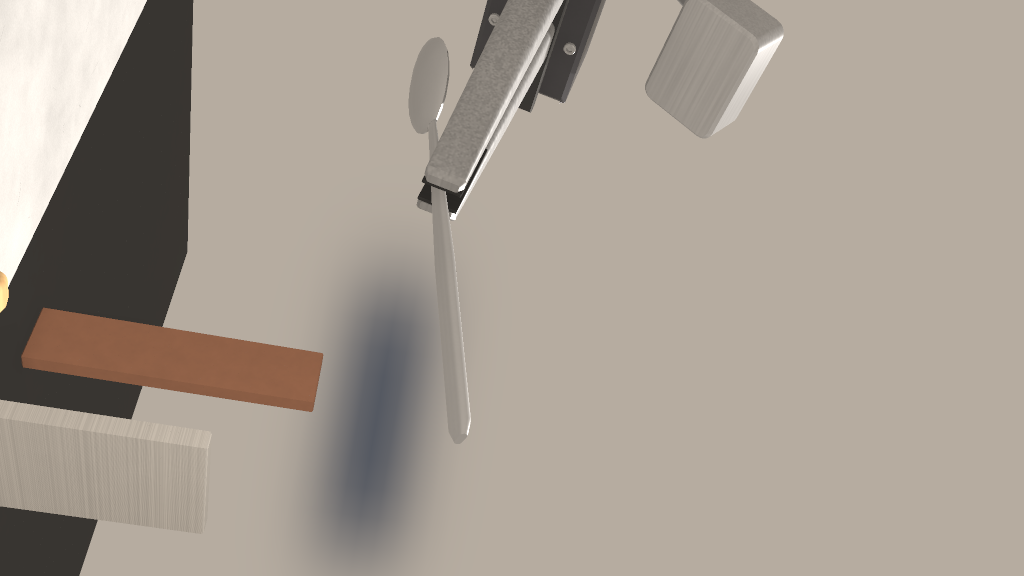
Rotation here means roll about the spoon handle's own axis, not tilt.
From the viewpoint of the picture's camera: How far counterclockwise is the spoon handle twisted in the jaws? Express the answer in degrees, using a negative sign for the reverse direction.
-17
